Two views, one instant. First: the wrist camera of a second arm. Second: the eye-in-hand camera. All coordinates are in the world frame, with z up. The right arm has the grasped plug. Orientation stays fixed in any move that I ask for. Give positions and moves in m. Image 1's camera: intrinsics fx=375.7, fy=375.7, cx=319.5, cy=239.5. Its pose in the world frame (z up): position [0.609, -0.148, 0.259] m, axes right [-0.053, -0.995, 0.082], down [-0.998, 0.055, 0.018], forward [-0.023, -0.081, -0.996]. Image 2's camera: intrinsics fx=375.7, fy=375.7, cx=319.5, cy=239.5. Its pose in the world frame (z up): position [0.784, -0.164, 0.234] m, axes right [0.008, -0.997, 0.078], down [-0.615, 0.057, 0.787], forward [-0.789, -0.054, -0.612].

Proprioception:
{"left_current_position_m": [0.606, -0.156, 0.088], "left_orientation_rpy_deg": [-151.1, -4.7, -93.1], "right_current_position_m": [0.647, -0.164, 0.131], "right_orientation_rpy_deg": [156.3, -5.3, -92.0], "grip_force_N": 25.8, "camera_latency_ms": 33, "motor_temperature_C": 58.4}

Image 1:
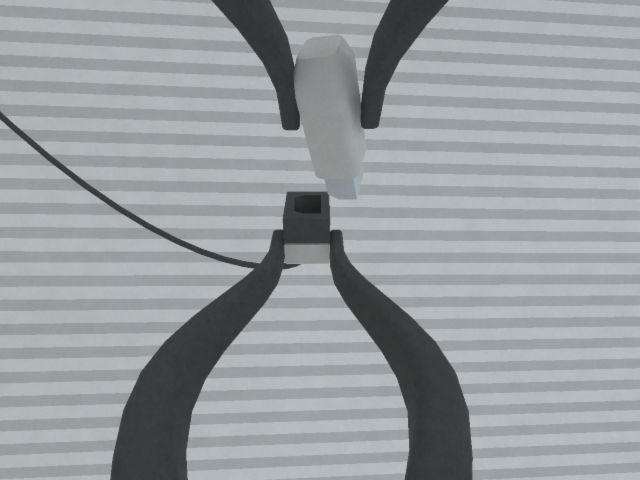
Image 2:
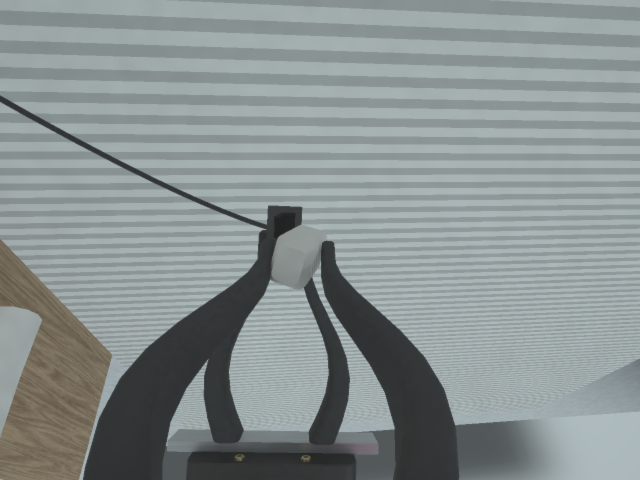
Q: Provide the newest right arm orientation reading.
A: [156.3, -5.3, -92.0]
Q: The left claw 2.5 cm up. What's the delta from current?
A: [0.000, 0.000, 0.025]
